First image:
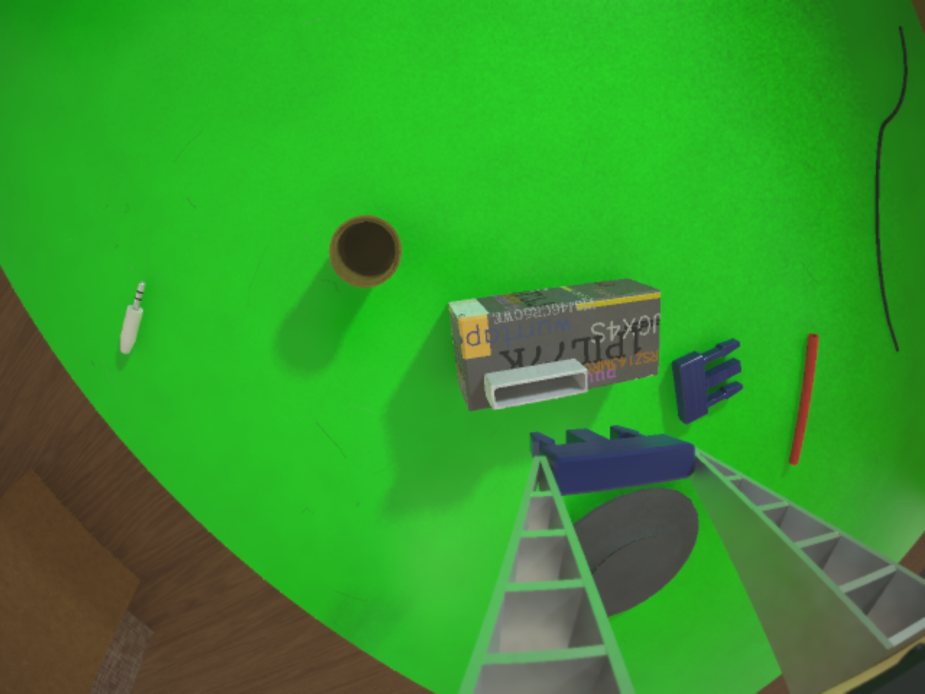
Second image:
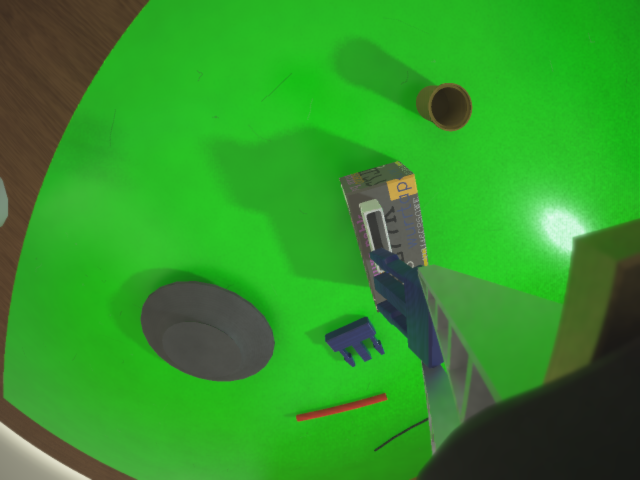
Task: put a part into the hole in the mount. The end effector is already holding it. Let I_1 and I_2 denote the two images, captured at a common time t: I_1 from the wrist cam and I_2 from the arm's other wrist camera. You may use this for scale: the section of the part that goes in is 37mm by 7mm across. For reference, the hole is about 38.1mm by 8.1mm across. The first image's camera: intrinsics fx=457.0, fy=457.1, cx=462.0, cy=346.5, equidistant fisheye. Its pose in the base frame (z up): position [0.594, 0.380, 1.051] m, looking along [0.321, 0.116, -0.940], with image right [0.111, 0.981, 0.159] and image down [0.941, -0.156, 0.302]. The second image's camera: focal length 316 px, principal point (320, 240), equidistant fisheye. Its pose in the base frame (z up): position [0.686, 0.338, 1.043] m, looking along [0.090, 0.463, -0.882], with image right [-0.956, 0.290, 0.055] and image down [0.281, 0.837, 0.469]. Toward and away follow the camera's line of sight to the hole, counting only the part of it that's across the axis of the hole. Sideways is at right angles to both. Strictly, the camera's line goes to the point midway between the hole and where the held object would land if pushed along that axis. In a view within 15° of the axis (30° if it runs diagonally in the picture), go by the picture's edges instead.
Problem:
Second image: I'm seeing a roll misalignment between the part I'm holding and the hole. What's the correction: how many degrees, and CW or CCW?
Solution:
6° CCW
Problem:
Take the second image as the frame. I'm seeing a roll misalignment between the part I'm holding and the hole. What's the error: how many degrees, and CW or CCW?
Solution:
6° CW
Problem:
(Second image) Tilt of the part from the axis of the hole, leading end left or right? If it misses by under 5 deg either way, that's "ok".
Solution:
Left
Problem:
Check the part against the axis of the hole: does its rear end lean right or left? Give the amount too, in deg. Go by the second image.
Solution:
Right, 19 deg
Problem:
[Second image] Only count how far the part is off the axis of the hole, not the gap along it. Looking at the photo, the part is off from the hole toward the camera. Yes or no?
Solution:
No
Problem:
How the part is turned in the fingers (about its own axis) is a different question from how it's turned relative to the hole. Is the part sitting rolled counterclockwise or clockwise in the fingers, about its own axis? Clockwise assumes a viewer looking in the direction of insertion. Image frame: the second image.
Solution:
Counterclockwise
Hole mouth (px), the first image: (541, 389)
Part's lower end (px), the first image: (575, 438)
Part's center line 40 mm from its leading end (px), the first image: (621, 464)
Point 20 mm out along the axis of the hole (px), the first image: (558, 411)
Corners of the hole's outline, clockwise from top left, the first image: (493, 388), (585, 372), (585, 390), (495, 407)
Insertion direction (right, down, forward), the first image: [-0.16, -0.30, 0.94]
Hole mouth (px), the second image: (380, 242)
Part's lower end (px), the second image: (379, 280)
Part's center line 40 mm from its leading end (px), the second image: (430, 322)
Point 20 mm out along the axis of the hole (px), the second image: (389, 261)
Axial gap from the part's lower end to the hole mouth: 29 mm
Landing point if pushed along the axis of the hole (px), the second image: (368, 250)
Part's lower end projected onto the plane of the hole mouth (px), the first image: (549, 404)
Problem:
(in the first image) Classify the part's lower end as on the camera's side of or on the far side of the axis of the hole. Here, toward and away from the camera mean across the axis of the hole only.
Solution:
Far side
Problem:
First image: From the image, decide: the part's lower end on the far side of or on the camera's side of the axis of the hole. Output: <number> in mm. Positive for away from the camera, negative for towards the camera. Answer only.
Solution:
8
